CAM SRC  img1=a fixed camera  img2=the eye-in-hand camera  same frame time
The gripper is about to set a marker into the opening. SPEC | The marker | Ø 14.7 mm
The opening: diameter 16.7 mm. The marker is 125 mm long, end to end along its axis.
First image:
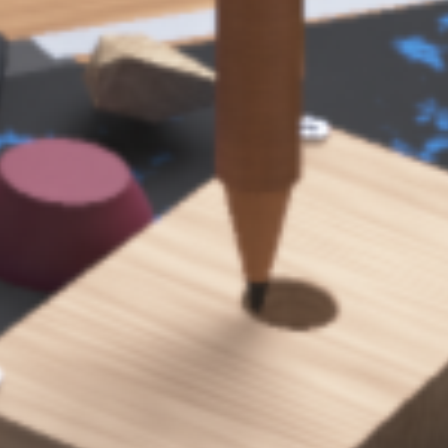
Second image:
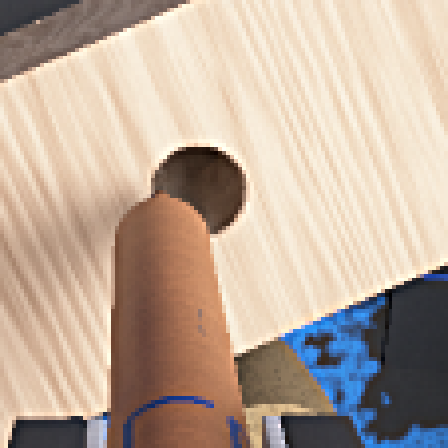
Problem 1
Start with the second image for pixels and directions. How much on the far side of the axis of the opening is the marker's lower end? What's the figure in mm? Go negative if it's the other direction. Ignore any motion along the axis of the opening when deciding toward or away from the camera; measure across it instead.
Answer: -1.9
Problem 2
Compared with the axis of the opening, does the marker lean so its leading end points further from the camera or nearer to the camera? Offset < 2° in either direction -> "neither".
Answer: further
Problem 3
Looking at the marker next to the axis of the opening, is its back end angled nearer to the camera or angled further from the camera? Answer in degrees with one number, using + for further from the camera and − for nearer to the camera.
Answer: -6.6
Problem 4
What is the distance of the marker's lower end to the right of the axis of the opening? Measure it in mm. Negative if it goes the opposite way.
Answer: -6.6
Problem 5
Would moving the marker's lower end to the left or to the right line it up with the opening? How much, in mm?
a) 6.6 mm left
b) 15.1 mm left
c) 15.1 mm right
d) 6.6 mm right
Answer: d
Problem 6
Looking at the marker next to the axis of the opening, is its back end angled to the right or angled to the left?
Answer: left
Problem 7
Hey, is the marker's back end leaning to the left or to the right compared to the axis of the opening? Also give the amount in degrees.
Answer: 1.8° left
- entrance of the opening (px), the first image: (289, 303)
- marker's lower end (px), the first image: (256, 310)
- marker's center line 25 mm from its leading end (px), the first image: (258, 179)
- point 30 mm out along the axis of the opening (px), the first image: (311, 151)
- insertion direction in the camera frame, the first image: [-0.16, 0.86, 0.49]
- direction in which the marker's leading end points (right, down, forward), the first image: [-0.05, 0.89, 0.46]
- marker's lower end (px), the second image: (158, 193)
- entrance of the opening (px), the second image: (197, 193)
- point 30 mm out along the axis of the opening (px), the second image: (219, 274)
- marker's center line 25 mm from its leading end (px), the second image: (162, 242)
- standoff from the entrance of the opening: 0.2 mm
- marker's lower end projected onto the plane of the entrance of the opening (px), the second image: (157, 192)
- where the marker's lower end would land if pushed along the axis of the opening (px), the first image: (256, 311)
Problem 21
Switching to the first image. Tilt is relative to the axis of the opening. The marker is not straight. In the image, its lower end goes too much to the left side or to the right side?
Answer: right
